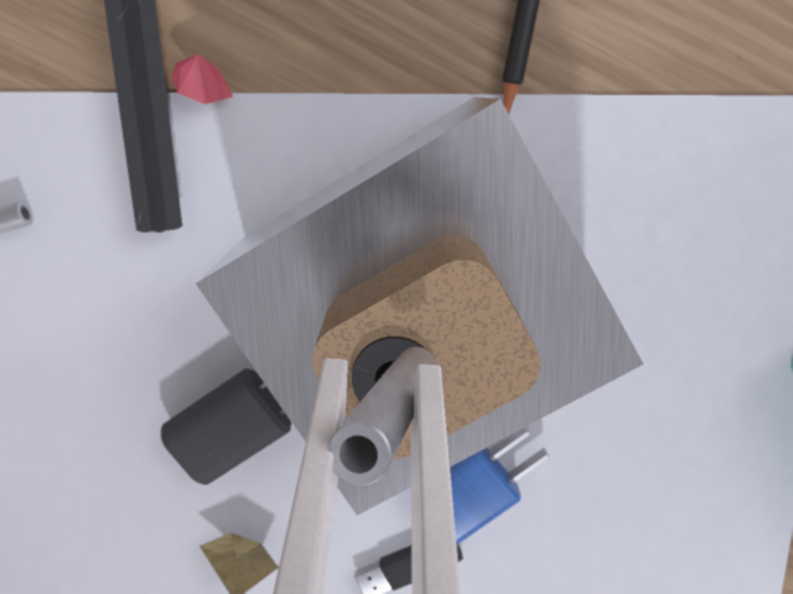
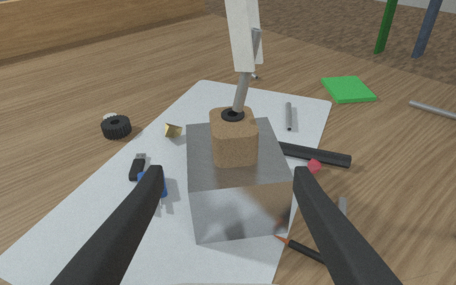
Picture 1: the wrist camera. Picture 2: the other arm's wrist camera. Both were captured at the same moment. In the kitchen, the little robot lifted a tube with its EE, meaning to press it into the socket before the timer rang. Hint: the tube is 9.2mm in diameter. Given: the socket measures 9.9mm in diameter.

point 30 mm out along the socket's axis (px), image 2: [231, 82]
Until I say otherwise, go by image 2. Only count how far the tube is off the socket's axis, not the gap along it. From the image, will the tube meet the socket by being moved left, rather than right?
Yes
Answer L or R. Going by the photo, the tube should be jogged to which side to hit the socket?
L
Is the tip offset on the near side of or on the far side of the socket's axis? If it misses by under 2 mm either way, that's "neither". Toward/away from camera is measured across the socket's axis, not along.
near side
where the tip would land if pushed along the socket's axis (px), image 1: [415, 354]
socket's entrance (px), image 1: [394, 379]
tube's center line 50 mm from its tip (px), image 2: [251, 52]
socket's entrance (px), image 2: [232, 113]
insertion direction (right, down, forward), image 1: [0.00, -0.27, 0.96]
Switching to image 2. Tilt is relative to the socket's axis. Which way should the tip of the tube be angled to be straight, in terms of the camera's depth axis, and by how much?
Away from the camera, 4°
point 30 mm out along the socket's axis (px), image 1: [393, 435]
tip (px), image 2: [237, 109]
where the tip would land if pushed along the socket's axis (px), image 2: [237, 118]
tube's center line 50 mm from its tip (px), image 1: [379, 423]
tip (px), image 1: [416, 366]
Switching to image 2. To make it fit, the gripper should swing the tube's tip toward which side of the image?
Right
